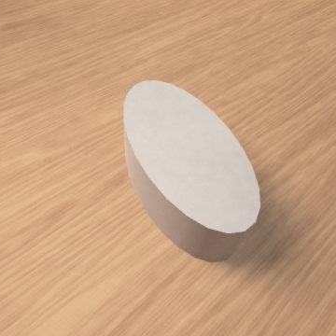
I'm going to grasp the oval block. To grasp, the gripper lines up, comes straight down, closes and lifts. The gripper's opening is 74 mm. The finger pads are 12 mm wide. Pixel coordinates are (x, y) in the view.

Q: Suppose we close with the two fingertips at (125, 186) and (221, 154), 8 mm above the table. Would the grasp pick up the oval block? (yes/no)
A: yes
